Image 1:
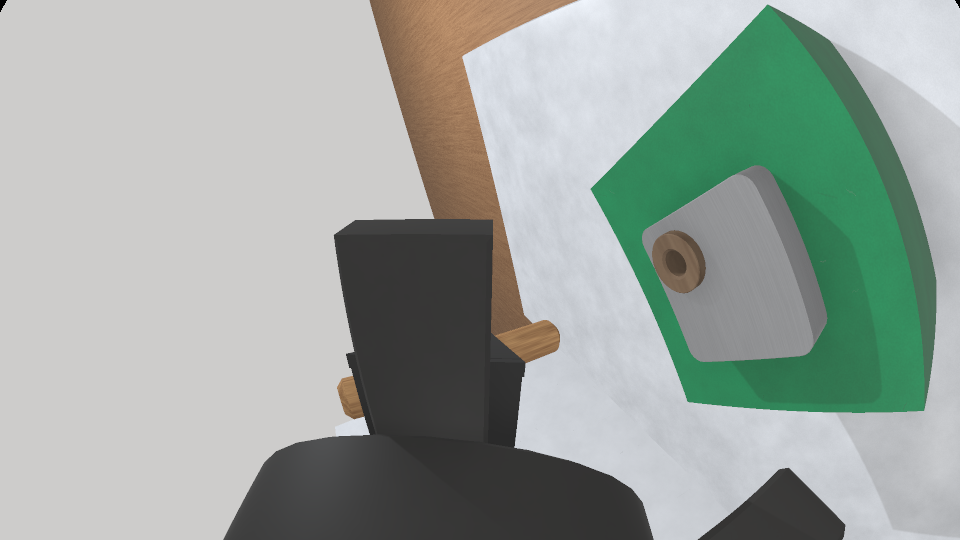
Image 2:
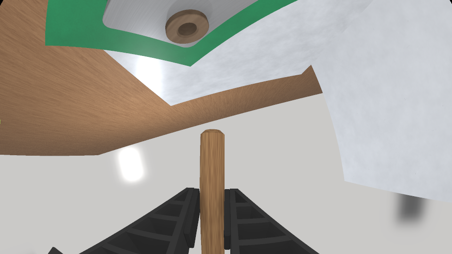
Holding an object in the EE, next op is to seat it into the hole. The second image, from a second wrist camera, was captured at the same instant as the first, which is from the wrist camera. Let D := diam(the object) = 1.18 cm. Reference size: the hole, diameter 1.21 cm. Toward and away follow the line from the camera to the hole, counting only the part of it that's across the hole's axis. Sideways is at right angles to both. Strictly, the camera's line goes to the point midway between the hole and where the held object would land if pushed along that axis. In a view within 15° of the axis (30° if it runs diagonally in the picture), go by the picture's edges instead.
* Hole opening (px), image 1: (674, 264)
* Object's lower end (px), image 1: (552, 334)
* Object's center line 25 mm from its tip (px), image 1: (490, 356)
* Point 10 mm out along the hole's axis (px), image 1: (659, 273)
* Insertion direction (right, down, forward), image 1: [0.89, -0.39, 0.24]
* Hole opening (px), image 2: (187, 30)
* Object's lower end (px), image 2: (212, 130)
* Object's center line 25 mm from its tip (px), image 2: (212, 182)
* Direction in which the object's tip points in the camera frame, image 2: [0.00, -0.98, 0.22]
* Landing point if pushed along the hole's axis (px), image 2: (187, 30)
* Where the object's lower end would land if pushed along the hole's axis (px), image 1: (674, 264)
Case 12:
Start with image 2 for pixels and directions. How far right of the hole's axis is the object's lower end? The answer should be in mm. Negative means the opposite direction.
0
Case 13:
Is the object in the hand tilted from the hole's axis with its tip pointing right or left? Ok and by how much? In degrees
16° right
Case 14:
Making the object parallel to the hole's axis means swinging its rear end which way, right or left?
Right
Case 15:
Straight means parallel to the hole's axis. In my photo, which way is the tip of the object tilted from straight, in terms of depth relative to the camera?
Away from the camera
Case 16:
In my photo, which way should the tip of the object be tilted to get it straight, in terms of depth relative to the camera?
Toward the camera
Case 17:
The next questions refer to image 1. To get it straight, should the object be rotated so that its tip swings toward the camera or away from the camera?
Toward the camera
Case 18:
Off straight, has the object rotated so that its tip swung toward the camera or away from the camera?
Away from the camera
